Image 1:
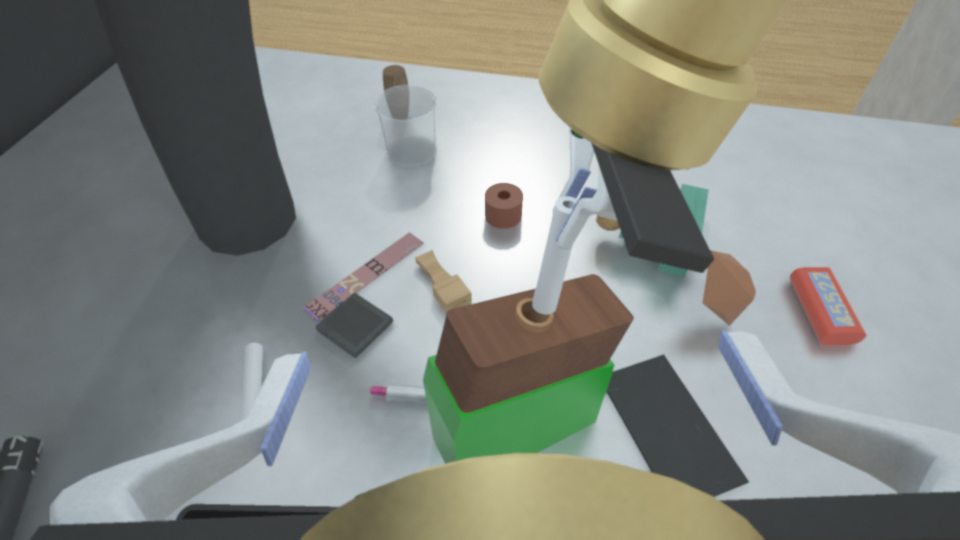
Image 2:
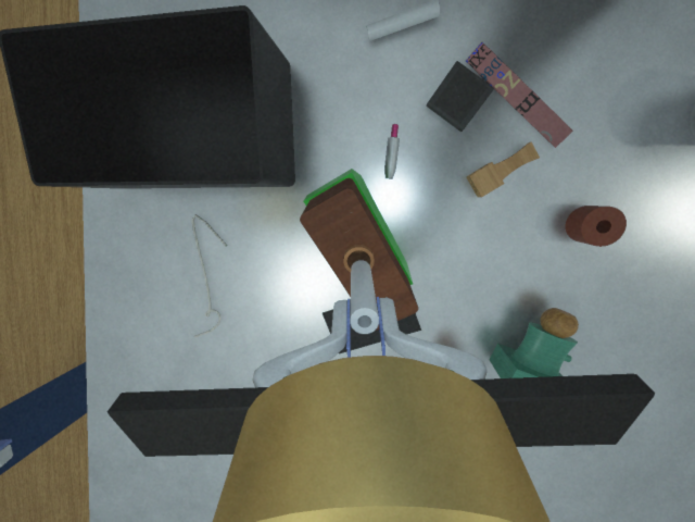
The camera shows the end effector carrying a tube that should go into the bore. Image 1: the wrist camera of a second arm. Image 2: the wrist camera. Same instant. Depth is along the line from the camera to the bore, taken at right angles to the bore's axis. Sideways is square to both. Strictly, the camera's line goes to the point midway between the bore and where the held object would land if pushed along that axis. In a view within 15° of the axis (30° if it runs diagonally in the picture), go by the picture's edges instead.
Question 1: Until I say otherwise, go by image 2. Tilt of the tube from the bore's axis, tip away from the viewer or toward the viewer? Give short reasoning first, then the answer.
Tip at [360, 269]
50 mm back along its center line: [364, 315]
If it were straight, that would be at [364, 329]
The difference has a component of 12.7 px toward the viewer
At about 2.19 px/mm, that's 12.7 / 2.19 = 5.8 mm
Its tail end leans asin(5.8 / 50) = 7° that way, so its tip points away from the viewer
Final answer: away
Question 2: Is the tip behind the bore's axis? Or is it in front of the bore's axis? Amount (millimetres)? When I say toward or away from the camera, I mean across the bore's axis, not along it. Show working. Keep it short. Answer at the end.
Image 2: tip at [360, 269], bore at [358, 261]
Image 1: tip at [544, 305], bore at [535, 311]
Let g be the gap along the axis, d the offset away from image 2's camera, and s the offset to the right in image 2
s ≈ 0.8 mm
In image 2 it looks 4.5 mm out along the axis: 0.42 g + 0.91 d - 0.01 s = 4.5
In image 1 it looks 4.2 mm out along the axis: 0.72 g + 0.26 d + 0.65 s = 4.2
Solving: g = 4.0 mm, d = 3.1 mm
Final answer: 3.1 mm behind
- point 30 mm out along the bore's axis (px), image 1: [555, 262]
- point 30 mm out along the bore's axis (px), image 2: [360, 289]
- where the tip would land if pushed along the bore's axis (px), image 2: [360, 266]
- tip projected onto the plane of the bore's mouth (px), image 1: [541, 311]
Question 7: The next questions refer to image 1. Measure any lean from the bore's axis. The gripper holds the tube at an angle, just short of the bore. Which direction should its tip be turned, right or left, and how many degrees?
Left, 6 degrees
